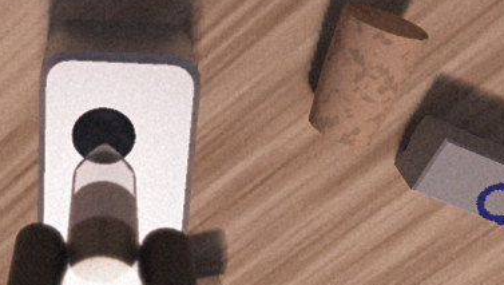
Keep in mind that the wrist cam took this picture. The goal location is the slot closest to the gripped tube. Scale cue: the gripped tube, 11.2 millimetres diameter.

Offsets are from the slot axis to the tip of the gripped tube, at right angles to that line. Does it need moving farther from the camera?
Yes.
